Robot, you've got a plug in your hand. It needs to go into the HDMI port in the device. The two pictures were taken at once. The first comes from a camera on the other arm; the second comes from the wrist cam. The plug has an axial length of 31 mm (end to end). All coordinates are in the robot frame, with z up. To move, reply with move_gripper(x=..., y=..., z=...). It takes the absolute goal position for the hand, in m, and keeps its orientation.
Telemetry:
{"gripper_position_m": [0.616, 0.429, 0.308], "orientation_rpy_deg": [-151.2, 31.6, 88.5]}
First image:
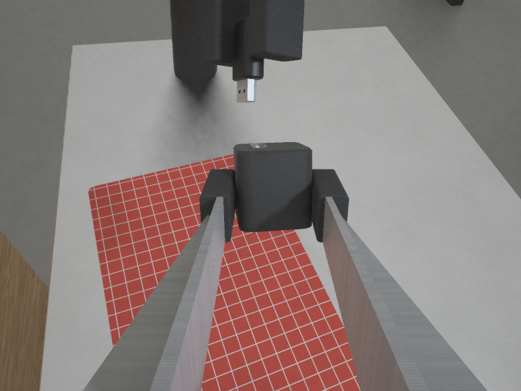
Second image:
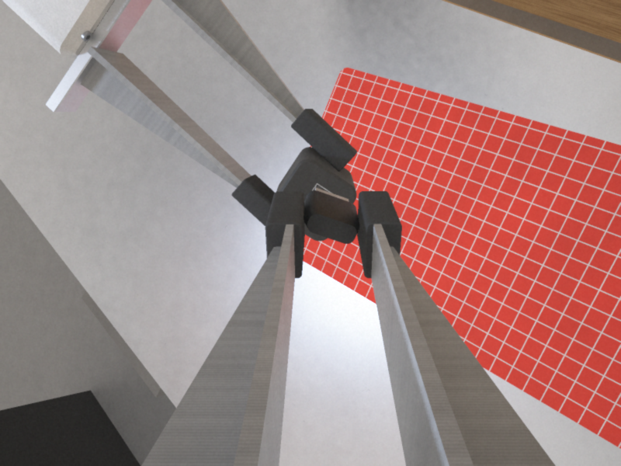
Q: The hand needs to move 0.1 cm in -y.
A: move_gripper(x=0.616, y=0.428, z=0.308)
